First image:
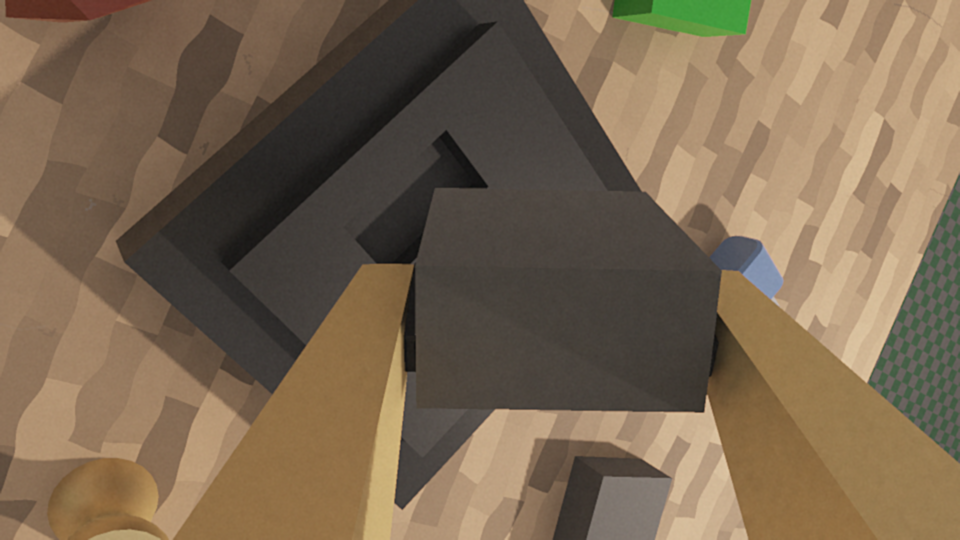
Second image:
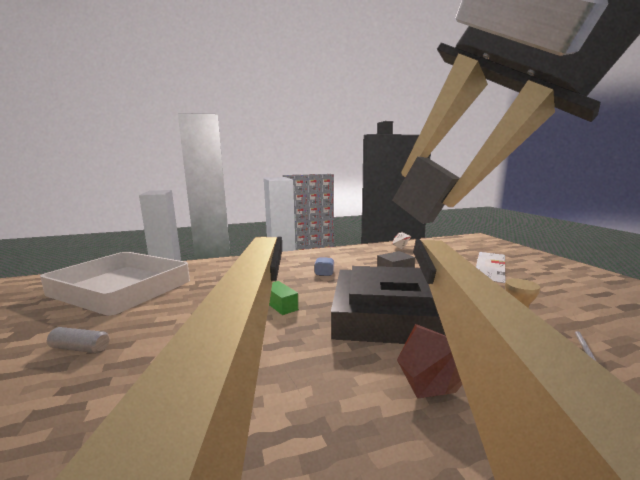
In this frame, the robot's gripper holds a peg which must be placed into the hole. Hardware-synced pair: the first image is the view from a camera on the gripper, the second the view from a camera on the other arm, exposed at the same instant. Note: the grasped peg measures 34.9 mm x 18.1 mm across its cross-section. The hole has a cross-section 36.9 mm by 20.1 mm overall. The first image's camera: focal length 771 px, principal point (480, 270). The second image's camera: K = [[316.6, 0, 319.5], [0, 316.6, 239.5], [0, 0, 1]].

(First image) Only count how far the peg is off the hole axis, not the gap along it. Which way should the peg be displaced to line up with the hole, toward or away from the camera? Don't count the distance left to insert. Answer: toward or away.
away

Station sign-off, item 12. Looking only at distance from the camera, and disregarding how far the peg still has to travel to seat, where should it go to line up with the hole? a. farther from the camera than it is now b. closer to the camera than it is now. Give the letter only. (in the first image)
a

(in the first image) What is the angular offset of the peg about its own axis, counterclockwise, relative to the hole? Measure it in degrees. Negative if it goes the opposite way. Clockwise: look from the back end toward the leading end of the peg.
-39

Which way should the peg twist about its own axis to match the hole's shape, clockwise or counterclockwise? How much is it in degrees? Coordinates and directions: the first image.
39° counterclockwise

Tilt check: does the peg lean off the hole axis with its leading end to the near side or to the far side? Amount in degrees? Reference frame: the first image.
25° to the far side
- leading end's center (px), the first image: (538, 242)
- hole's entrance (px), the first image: (419, 205)
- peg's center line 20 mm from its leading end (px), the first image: (548, 280)
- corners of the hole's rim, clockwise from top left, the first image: (343, 227), (446, 129), (488, 186), (392, 281)
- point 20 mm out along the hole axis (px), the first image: (453, 217)
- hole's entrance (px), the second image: (399, 286)
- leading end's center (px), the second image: (412, 211)
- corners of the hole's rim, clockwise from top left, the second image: (379, 281), (418, 283), (421, 291), (380, 289)
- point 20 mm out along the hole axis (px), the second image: (400, 266)
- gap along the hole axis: 75 mm
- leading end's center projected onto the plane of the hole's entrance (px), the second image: (407, 291)
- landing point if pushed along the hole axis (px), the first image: (377, 189)
